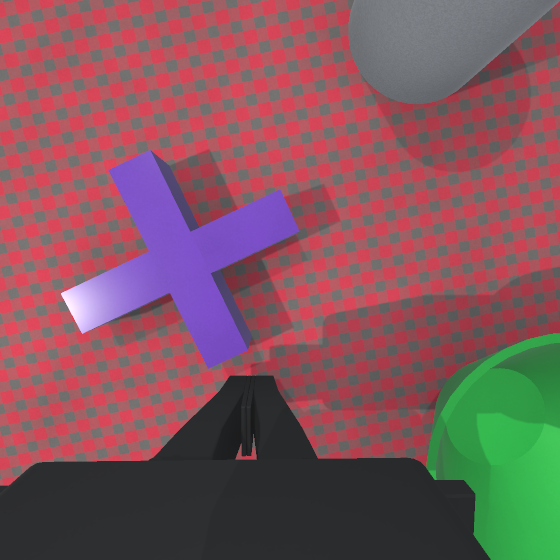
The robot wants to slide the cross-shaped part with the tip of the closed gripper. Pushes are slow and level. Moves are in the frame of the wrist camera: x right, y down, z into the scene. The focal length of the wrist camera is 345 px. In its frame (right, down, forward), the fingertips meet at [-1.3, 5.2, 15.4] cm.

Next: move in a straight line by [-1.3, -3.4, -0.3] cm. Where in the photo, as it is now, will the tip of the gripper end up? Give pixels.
[222, 320]

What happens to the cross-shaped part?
It slides along with almost no turn.

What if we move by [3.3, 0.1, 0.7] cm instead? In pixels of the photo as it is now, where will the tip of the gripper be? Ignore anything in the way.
[324, 393]
